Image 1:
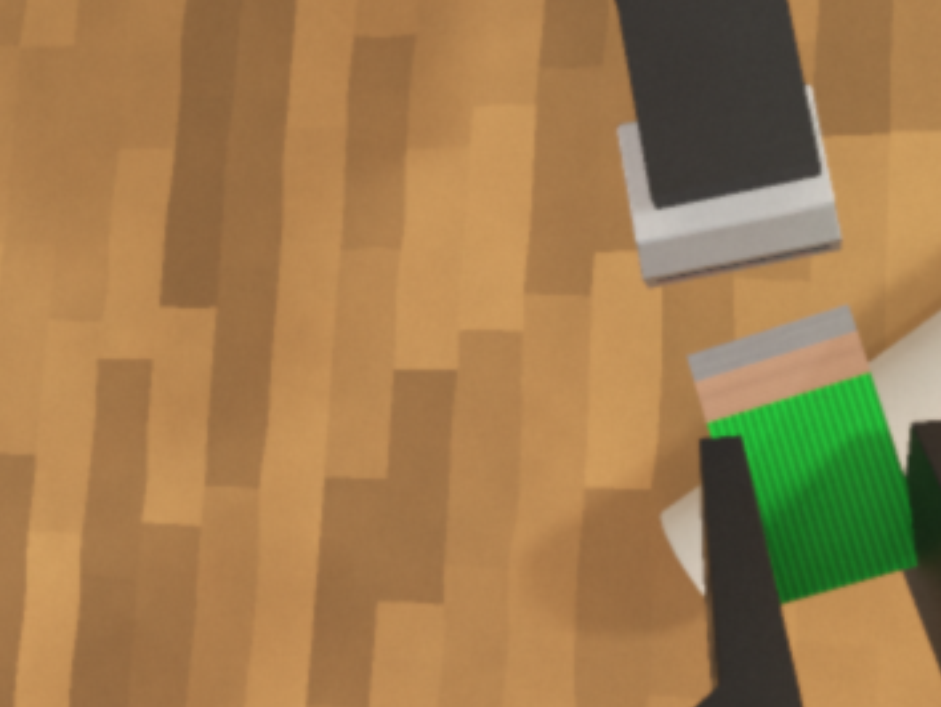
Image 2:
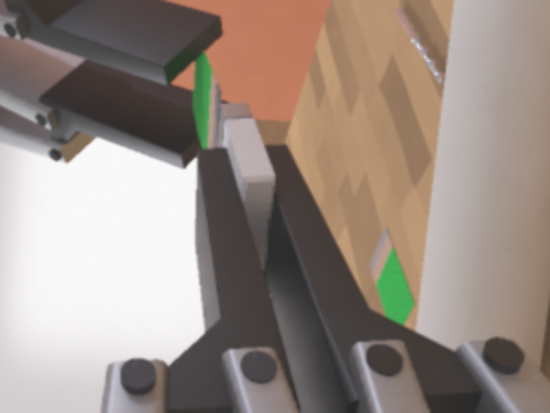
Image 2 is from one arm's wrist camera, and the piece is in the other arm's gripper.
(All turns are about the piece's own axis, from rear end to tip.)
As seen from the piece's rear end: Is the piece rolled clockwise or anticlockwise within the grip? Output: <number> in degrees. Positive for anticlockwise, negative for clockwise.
12
